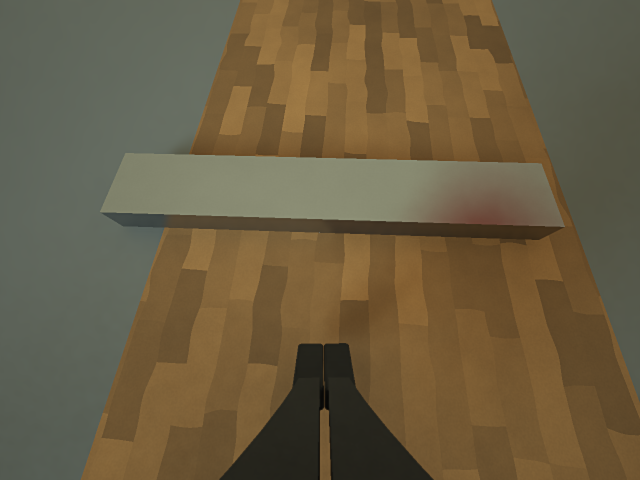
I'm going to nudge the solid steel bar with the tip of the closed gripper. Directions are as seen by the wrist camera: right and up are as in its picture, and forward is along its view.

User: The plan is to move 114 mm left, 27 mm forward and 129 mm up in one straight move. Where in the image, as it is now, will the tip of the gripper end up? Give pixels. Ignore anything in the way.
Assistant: (99, 76)

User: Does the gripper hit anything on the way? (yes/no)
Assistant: no
